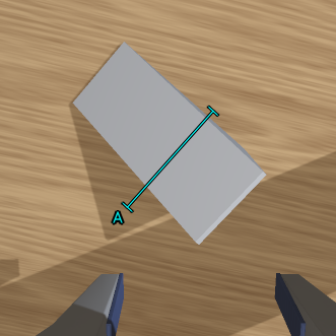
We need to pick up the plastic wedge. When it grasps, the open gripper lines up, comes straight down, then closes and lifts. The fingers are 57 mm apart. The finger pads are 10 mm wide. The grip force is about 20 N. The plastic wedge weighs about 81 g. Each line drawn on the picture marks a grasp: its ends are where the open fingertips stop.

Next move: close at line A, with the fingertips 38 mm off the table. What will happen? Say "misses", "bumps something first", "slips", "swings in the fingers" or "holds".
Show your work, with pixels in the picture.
Open fingertips: (127, 207) and (213, 111)
Way in: clear.
Between the pads: nothing. They close 4 mm short of it.
Answer: misses
